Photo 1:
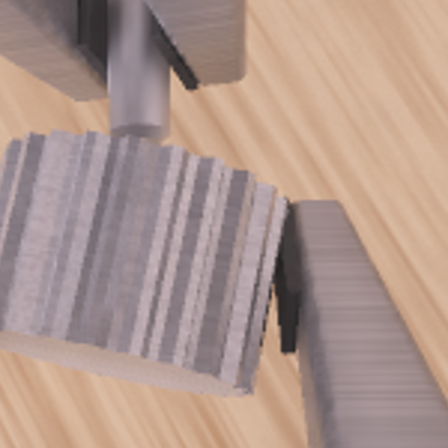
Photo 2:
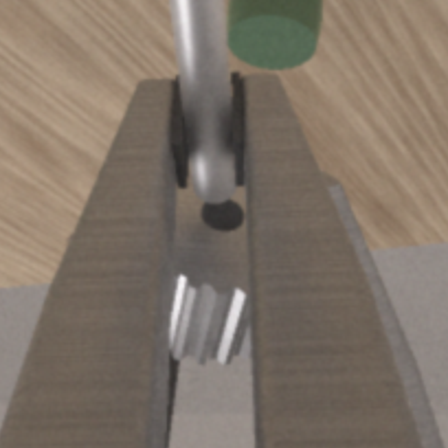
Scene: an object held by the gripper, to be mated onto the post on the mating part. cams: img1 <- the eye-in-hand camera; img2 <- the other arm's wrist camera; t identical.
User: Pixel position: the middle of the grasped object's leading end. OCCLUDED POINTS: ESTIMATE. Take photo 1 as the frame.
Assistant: (144,182)
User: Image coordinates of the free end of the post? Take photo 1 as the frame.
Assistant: (139,144)
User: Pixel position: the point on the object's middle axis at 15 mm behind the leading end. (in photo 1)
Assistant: (113,325)
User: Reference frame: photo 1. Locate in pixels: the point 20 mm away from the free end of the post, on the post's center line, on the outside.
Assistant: (141,335)
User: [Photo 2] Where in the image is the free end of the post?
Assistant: (215,190)
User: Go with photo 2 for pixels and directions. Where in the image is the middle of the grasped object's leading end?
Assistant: (222,214)
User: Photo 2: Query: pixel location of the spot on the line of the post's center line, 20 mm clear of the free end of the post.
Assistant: (222,266)
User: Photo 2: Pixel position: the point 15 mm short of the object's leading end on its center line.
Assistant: (208,272)
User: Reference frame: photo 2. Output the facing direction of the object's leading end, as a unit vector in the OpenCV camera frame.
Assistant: [0.14, -0.72, -0.68]
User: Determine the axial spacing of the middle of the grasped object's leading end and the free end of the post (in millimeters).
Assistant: 4.4 mm
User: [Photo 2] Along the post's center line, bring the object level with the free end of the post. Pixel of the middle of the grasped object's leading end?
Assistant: (221,195)
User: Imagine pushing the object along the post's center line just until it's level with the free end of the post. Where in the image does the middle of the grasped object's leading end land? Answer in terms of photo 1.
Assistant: (144,140)
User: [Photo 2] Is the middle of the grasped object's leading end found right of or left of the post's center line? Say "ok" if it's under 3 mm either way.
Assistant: ok
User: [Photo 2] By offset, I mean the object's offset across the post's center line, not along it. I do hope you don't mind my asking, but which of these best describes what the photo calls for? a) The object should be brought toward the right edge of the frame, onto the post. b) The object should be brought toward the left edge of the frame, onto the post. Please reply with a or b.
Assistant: b
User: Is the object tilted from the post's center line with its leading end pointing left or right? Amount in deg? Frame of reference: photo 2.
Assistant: Right, 12°
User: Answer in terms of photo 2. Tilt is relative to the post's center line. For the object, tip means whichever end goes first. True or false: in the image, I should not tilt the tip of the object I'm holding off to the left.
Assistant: False
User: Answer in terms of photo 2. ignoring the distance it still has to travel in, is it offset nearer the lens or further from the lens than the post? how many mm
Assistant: nearer the lens, 1.0 mm
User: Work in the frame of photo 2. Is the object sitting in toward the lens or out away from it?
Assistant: in
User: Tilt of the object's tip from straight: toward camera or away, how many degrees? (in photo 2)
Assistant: Away, 2°
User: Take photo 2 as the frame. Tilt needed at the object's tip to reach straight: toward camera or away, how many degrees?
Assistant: Toward, 2°
